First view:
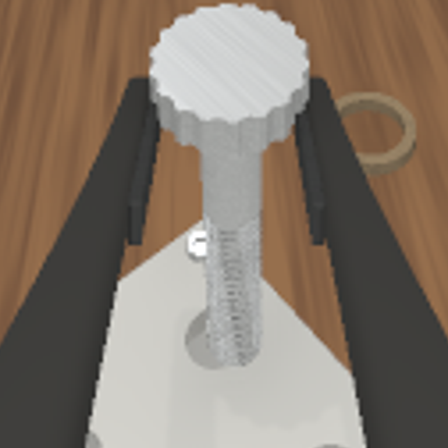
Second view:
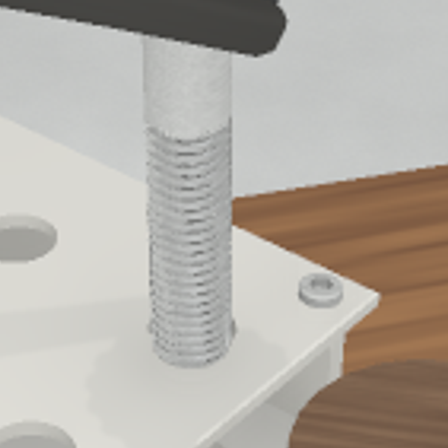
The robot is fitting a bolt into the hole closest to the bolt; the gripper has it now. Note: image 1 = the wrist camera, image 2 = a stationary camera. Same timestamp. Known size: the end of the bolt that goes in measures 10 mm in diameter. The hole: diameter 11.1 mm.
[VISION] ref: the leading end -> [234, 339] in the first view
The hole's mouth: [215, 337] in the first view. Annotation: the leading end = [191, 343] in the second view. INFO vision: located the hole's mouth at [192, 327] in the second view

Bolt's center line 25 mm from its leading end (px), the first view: [233, 244]
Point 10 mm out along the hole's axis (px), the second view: [193, 263]
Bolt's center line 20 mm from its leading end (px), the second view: [189, 218]
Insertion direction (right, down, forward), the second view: [-0.03, 0.79, 0.61]
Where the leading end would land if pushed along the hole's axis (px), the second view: [191, 346]
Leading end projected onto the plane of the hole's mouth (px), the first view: [235, 341]

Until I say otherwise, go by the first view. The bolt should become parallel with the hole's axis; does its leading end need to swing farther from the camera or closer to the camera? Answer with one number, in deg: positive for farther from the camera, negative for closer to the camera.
-3

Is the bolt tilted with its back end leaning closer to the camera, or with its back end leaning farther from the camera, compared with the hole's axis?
Closer

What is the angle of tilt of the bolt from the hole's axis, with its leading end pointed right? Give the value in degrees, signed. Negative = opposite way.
-3

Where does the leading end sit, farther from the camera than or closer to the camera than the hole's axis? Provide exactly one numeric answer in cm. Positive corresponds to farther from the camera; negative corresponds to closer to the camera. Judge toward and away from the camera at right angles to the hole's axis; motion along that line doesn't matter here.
-0.1

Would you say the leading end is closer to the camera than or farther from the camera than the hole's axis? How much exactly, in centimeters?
0.1 cm closer

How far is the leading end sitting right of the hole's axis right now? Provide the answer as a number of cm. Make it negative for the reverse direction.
0.3

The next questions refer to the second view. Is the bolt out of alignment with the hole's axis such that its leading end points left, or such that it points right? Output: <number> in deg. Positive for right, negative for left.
1
